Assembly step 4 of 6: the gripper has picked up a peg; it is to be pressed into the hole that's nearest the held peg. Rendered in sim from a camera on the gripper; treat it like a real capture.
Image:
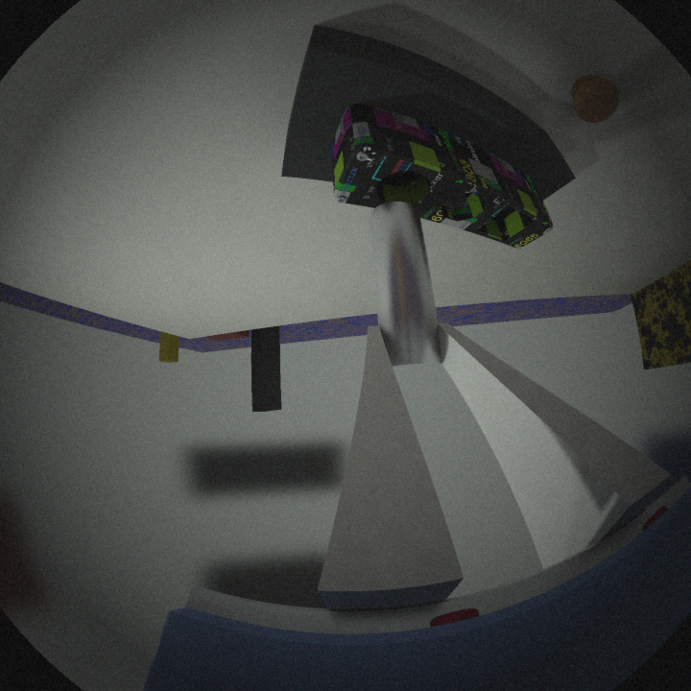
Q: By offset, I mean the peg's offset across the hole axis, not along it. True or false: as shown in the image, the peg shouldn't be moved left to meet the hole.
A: True

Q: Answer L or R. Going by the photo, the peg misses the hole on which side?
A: L

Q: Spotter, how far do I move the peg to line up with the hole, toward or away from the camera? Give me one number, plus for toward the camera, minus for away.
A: +7 mm

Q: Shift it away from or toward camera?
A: Toward

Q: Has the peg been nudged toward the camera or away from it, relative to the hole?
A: Away from it
